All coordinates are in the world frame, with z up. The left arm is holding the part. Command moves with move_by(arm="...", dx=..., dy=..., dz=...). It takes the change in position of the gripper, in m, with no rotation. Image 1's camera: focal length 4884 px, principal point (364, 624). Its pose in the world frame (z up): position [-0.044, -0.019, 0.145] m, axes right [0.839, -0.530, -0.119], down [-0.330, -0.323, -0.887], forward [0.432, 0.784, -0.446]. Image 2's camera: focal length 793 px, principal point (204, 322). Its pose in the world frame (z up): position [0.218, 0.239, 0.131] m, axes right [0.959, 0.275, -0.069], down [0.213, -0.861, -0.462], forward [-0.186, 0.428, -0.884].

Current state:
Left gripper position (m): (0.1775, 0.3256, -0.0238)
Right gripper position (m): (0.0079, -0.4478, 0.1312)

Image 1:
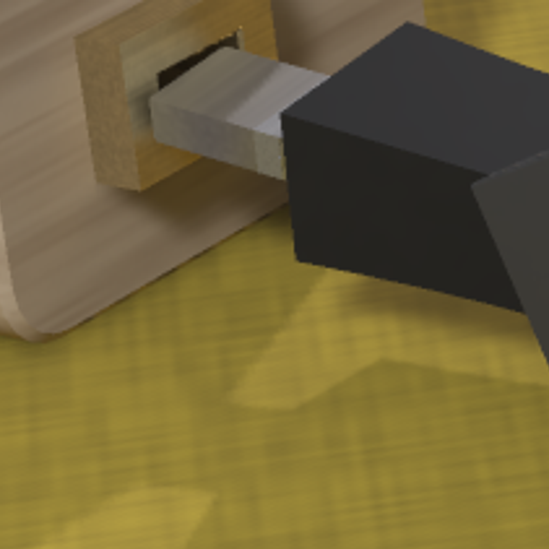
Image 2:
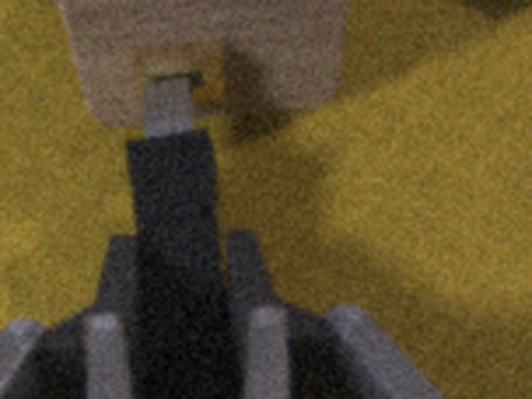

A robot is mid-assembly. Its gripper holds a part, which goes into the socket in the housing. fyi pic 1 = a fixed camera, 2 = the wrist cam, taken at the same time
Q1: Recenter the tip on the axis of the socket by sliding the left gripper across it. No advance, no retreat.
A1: move_by(arm="left", dx=0.0031, dy=0.0011, dz=0.0002)
